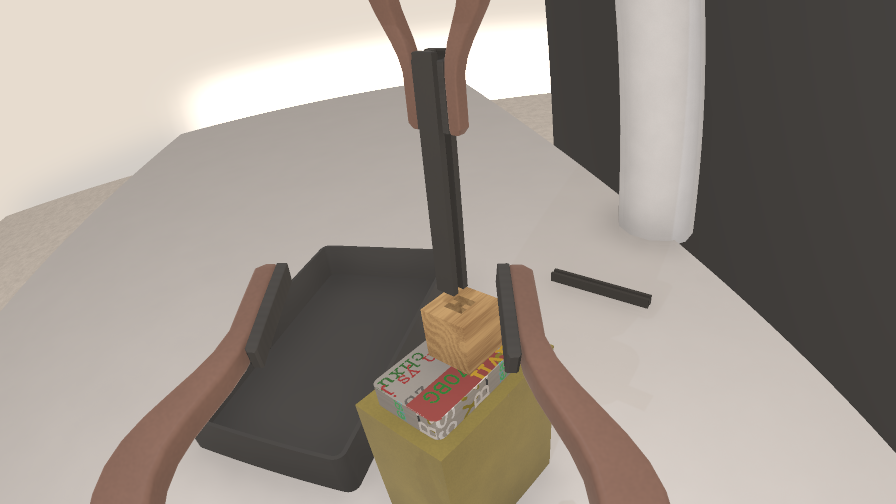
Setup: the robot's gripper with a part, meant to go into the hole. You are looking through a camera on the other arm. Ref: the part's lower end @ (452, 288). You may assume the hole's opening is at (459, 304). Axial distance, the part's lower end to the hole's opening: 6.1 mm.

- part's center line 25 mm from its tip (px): (446, 227)
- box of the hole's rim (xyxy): [445, 295, 474, 313]
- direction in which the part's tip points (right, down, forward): [0.08, 0.85, 0.52]
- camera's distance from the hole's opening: 17.8 cm
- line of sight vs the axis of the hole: 54 degrees
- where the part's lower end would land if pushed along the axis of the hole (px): (454, 302)
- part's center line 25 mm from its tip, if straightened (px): (444, 226)
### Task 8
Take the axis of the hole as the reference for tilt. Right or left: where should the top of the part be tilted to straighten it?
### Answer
left
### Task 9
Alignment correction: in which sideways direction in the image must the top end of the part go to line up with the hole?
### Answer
Left
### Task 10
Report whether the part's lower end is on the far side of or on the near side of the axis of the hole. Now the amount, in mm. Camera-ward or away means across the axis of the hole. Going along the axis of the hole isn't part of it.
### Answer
far side, 1.6 mm
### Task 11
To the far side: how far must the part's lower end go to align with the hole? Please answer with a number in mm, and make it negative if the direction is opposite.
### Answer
-1.6
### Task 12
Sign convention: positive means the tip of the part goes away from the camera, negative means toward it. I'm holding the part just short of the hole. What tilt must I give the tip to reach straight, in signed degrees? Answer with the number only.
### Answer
-2
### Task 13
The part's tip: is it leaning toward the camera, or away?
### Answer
away
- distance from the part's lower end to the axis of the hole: 2.4 mm
